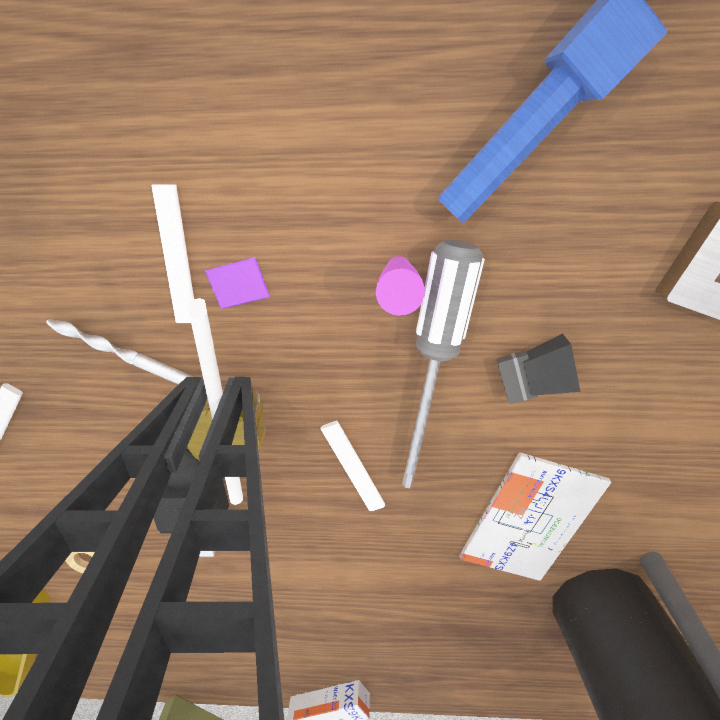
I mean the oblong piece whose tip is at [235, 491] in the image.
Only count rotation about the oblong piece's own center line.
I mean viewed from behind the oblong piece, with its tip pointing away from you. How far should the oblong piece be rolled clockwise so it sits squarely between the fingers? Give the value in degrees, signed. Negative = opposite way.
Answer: 19
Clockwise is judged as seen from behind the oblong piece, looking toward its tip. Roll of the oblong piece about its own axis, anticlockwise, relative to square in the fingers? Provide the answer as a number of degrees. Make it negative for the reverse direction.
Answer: 19
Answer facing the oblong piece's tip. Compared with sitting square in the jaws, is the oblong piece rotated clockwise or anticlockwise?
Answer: Clockwise
